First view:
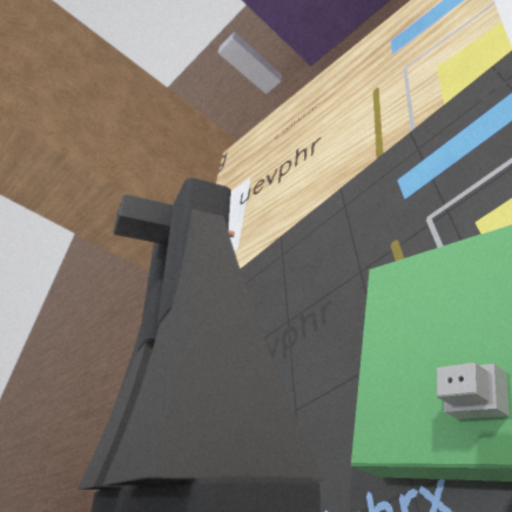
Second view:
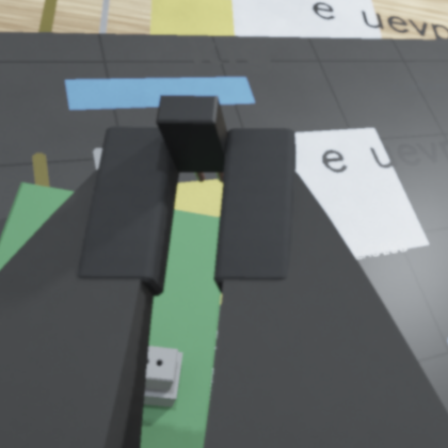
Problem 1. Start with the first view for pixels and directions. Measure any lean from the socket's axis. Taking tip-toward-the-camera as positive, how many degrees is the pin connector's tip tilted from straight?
9 degrees

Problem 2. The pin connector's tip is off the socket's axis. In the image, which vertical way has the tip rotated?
Up
